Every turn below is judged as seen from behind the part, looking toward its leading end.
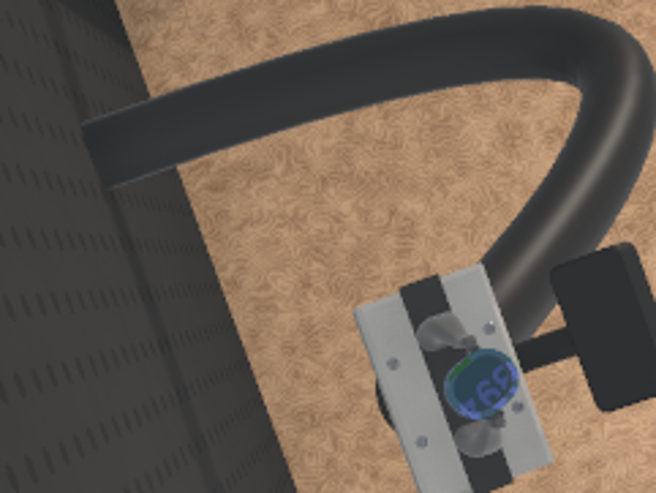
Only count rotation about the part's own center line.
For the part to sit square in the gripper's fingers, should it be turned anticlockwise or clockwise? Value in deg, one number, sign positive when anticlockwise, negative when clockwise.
21
